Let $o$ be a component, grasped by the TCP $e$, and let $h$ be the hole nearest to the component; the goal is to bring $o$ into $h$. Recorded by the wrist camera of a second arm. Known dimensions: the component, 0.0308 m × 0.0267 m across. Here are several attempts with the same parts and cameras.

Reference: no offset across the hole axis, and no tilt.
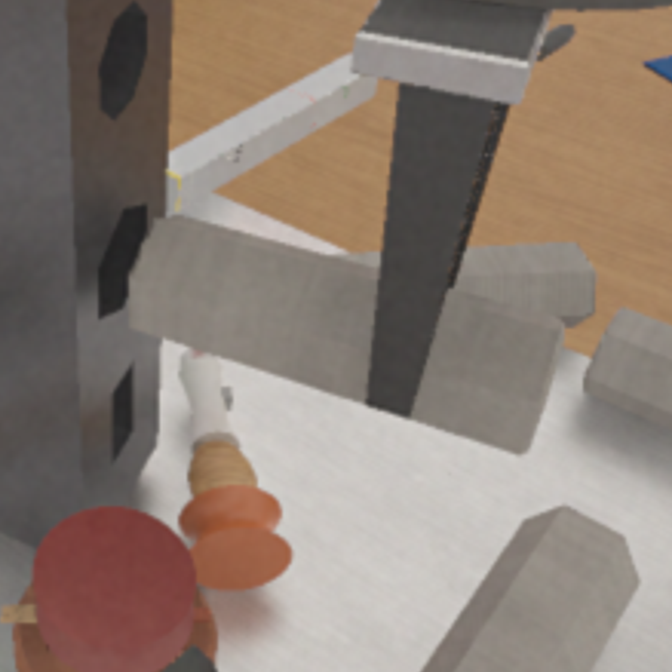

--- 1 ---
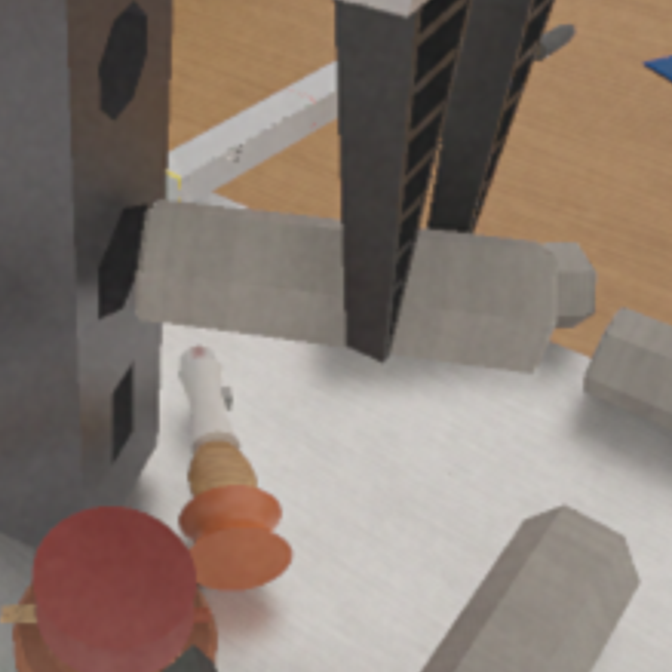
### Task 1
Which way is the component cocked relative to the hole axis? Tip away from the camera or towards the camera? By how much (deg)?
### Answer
13 degrees towards

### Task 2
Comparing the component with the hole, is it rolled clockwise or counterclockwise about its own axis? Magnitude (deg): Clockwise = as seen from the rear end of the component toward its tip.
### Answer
1 degree counterclockwise

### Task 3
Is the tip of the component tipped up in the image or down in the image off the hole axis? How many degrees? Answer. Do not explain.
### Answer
10 degrees down

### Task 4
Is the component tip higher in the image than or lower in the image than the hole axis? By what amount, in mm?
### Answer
2.1 mm higher

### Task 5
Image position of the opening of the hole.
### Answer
(123, 260)

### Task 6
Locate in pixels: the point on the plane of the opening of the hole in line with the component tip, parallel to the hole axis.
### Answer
(124, 251)

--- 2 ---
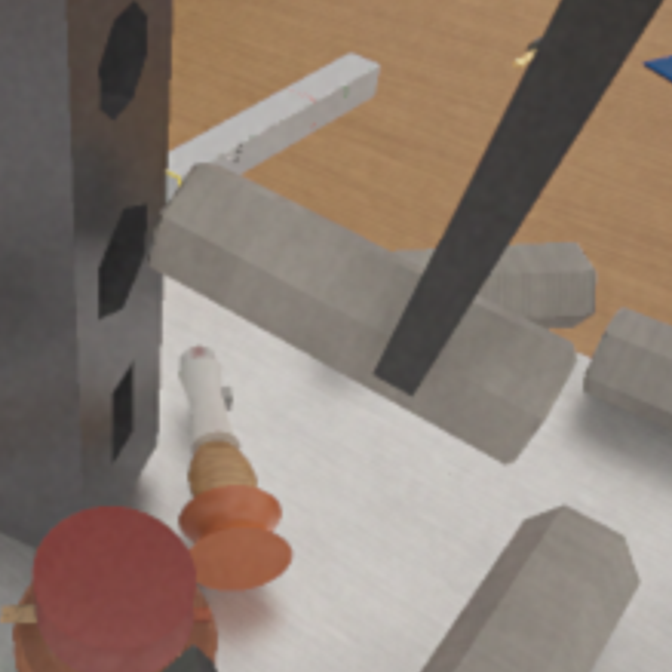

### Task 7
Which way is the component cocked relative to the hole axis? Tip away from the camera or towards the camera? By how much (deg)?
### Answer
2 degrees towards

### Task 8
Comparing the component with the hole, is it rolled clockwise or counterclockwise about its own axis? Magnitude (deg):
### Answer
3 degrees clockwise

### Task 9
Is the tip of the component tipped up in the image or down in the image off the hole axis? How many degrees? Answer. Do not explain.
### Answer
12 degrees up

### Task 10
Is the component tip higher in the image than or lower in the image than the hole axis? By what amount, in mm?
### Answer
14.9 mm higher

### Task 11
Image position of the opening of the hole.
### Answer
(123, 260)

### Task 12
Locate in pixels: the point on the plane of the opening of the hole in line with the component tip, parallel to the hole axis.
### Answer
(139, 201)
